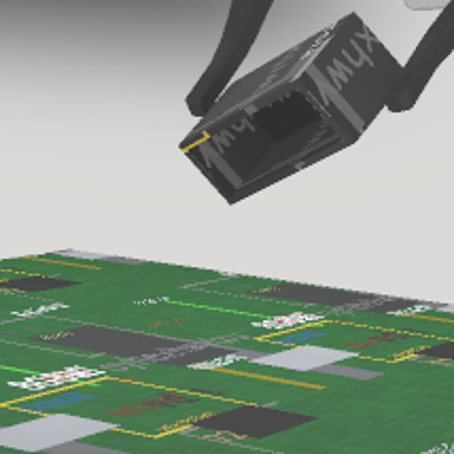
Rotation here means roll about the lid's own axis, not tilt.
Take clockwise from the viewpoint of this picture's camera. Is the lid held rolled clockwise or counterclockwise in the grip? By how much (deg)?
Counterclockwise, 26°
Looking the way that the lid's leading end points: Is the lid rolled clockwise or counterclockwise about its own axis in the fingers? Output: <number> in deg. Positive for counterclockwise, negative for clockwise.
-26
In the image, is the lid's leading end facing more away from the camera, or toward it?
Toward
